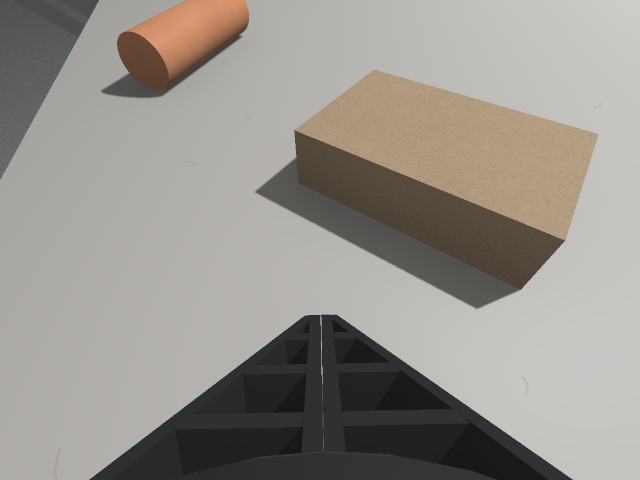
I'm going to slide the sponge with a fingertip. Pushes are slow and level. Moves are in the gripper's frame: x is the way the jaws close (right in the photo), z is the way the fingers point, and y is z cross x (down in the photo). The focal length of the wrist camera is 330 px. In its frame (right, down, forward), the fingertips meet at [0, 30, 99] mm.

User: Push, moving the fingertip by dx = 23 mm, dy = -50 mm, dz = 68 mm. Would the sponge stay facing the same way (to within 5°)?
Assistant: No.

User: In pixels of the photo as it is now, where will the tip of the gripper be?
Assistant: [368, 162]

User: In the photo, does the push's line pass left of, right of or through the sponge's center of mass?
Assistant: Left of it
